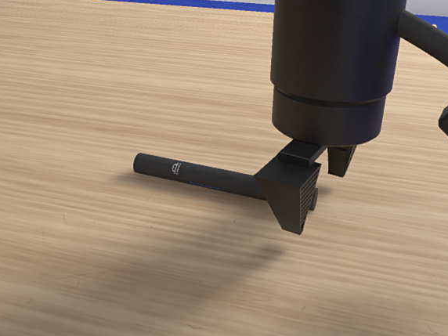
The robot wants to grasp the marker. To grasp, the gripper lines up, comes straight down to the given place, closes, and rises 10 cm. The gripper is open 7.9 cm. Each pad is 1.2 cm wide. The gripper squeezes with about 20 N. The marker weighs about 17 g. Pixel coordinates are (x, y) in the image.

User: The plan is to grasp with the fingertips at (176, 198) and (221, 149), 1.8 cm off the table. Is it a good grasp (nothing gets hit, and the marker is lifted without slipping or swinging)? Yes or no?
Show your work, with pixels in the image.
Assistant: Way in: clear.
Between the pads: nothing. They close 0.2 cm short of it.
Answer: No
